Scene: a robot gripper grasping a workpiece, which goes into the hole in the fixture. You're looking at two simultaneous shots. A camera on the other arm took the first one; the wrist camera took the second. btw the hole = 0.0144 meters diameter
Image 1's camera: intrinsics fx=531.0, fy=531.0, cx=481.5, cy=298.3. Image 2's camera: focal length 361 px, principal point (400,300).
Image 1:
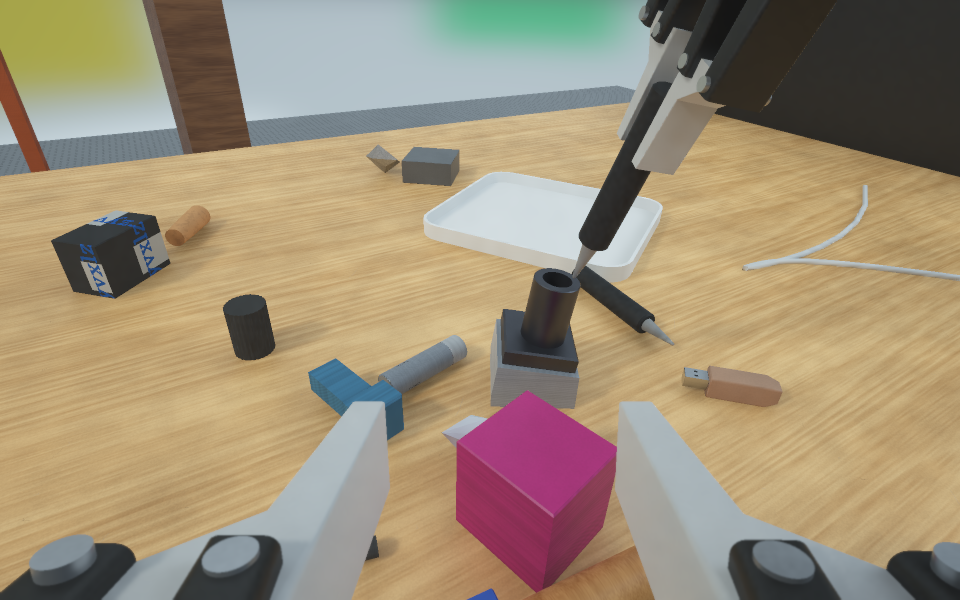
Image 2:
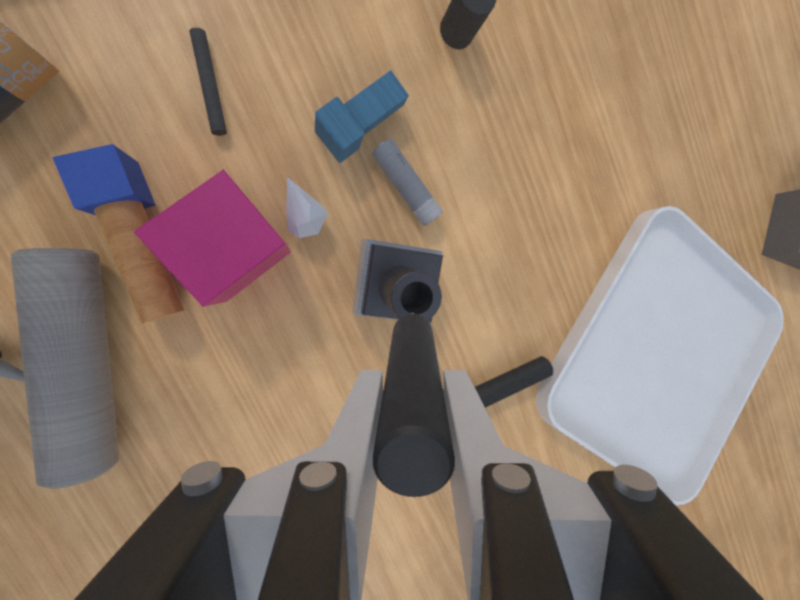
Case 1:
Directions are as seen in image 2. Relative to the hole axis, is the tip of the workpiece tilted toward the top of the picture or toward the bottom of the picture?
up

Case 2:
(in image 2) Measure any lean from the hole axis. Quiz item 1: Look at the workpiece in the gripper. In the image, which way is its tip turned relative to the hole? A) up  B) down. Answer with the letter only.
A

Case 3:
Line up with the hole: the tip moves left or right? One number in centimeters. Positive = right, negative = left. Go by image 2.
+0.28

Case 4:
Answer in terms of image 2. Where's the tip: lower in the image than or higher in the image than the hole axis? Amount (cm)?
lower, 0.64 cm

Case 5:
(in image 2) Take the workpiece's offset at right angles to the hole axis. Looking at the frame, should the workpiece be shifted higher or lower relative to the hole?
Higher

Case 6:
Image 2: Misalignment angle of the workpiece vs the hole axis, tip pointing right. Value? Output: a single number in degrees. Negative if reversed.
+14
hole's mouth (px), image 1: (557,279)
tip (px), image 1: (573,277)
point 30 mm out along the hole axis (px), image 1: (573,221)
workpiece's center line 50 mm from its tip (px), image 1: (620,189)
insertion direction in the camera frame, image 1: [-0.16, 0.84, 0.52]
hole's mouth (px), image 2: (417,298)
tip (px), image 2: (412,314)
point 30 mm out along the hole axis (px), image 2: (440,312)
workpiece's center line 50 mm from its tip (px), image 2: (412,363)
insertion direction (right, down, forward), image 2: [-0.22, -0.17, 0.96]
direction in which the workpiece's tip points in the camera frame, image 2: [0.03, -0.24, 0.97]
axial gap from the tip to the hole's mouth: 0.34 cm
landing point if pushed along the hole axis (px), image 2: (410,313)
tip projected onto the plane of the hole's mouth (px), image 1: (572,283)

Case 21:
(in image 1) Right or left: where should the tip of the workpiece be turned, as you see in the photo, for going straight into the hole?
right

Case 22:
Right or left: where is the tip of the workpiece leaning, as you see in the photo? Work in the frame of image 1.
left
